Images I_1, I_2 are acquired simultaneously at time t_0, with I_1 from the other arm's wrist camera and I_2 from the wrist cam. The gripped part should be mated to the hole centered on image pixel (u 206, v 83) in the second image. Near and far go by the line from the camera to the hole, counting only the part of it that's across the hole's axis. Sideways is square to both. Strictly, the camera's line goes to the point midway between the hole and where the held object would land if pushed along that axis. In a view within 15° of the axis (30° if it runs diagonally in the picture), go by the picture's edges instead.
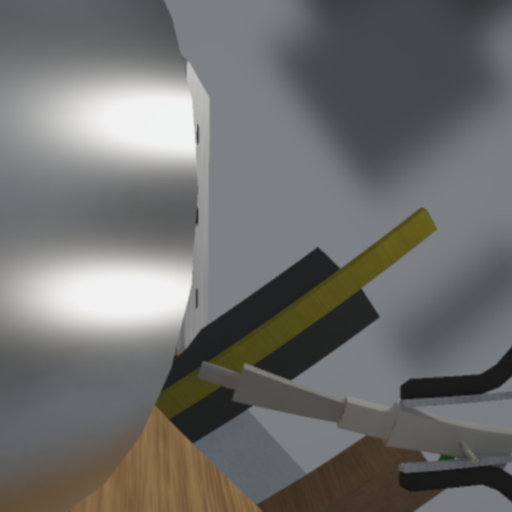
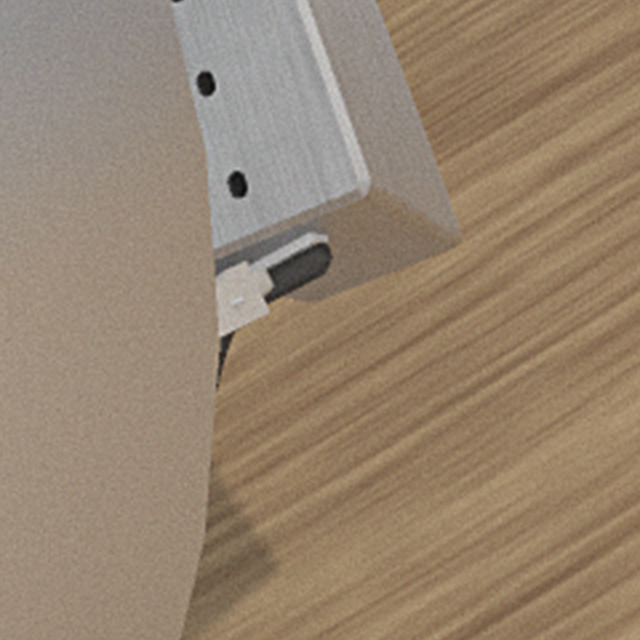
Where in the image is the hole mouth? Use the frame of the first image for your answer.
[197, 216]
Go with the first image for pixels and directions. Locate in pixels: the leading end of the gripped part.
[199, 369]
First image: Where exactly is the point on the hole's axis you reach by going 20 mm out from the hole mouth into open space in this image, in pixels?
[298, 216]
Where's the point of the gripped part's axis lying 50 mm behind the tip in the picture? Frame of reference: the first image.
[427, 432]
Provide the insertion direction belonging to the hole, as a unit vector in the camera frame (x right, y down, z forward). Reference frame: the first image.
[-1.00, 0.00, 0.10]
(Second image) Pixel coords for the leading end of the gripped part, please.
[262, 281]
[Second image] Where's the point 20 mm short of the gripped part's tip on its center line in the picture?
[219, 310]
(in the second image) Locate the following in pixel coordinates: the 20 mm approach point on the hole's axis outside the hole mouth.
[138, 45]
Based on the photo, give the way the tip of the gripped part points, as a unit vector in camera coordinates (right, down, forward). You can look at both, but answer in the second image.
[0.24, -0.21, 0.95]
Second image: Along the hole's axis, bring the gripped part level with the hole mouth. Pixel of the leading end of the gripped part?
[264, 281]
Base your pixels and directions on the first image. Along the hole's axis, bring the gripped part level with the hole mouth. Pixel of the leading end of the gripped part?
[196, 369]
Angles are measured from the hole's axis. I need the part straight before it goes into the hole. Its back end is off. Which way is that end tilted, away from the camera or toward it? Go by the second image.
Toward the camera.
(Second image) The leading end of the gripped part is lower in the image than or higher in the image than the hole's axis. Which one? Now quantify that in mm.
lower, 22.7 mm
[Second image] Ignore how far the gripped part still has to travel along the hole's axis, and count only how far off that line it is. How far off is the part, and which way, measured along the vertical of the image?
22.7 mm toward the bottom
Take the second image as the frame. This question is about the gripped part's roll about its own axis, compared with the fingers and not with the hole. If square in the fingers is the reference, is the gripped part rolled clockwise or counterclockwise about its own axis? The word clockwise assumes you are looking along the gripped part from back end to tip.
counterclockwise
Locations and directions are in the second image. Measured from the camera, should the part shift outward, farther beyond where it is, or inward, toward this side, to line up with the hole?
Outward
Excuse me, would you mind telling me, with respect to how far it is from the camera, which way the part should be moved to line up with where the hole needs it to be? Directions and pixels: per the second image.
Farther from the camera
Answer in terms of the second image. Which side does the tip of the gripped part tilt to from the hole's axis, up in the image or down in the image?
up
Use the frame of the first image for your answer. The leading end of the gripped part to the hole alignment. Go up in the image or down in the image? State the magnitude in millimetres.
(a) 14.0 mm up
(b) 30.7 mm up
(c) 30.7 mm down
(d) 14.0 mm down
b
